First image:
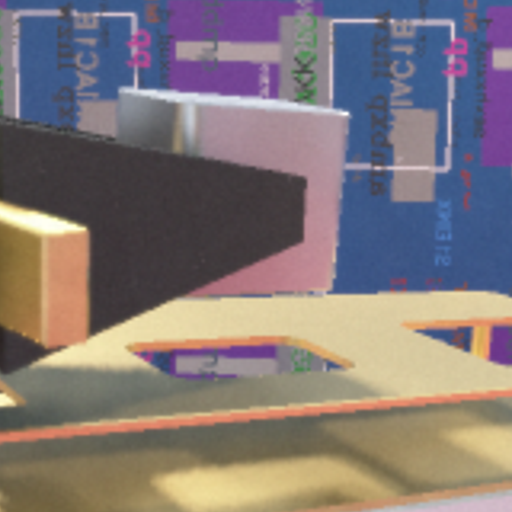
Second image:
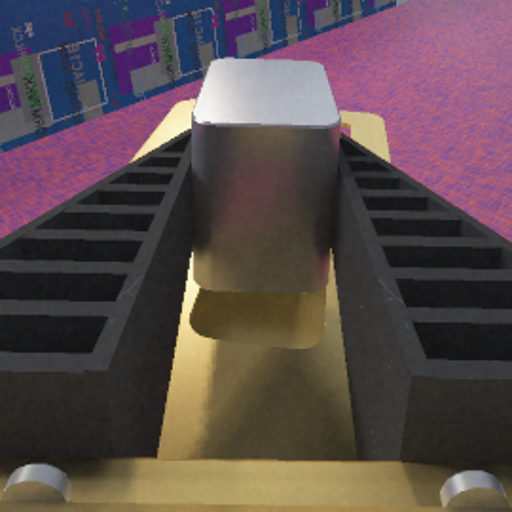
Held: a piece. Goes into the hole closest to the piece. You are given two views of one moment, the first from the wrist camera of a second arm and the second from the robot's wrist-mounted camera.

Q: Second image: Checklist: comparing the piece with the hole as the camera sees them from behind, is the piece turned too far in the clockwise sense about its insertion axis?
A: No

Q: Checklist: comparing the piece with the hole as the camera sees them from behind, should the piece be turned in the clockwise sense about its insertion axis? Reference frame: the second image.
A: Yes

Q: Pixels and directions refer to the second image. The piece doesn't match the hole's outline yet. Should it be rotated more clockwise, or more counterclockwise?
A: It should be rotated more clockwise.

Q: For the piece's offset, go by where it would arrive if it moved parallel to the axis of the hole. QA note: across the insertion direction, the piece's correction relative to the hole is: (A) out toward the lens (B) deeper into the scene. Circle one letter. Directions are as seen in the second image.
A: B

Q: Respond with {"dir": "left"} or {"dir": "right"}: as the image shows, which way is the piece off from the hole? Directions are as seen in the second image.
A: {"dir": "left"}

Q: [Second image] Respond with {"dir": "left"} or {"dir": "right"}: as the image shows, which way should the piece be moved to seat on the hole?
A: {"dir": "right"}
